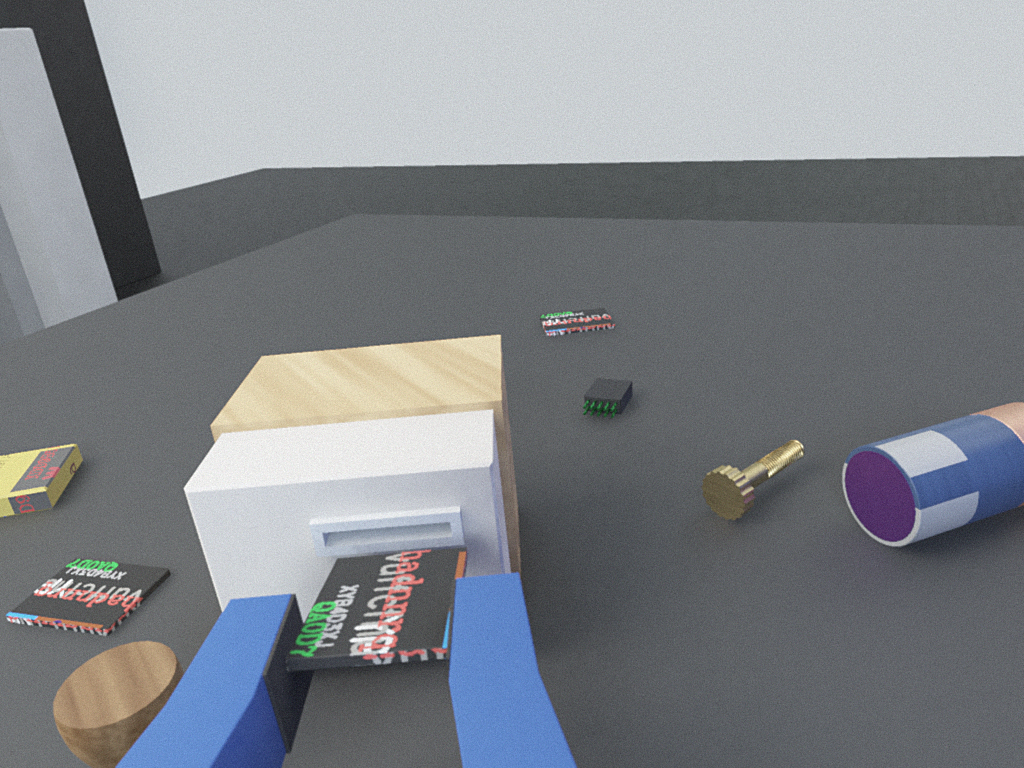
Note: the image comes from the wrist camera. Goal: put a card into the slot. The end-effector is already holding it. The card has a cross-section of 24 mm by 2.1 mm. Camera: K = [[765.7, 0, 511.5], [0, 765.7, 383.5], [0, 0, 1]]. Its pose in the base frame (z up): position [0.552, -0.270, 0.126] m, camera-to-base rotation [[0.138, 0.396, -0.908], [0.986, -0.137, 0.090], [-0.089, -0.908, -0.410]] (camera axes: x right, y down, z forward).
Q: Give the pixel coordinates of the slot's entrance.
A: (387, 534)
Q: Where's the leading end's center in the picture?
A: (402, 557)
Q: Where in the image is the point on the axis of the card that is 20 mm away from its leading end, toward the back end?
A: (383, 615)
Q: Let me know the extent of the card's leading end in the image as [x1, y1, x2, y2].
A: [337, 546, 468, 568]
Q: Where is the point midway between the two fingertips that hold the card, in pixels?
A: (382, 624)
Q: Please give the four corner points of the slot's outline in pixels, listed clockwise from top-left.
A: (321, 532), (450, 521), (452, 536), (325, 547)
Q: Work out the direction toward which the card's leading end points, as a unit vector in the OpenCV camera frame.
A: [0.01, -0.24, 0.97]
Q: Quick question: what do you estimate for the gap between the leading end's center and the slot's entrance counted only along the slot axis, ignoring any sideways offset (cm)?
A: 1.07
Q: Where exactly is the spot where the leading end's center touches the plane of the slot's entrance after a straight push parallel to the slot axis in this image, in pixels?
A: (408, 523)
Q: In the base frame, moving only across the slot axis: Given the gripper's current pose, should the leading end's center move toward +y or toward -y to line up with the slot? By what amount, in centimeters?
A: 0.45 cm -y
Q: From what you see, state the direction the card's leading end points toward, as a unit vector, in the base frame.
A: [-0.97, 0.13, -0.19]
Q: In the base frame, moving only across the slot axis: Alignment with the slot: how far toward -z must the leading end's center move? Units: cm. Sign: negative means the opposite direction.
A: +0.21
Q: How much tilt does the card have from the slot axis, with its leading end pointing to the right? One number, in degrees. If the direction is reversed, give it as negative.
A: +4
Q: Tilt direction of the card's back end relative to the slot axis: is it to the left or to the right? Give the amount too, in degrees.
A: 4° left
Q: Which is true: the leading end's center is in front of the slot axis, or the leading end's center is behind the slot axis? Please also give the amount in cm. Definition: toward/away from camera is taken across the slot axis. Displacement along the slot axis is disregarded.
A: 0.34 cm in front
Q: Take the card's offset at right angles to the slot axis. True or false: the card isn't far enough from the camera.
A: True
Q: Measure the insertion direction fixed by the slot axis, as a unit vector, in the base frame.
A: [-0.99, 0.12, 0.00]
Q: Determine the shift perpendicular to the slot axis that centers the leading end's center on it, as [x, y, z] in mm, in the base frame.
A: [-0.6, -4.5, -2.1]
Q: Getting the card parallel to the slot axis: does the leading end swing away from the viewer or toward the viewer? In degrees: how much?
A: 10° toward
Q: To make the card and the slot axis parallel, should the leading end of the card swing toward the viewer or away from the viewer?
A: Toward
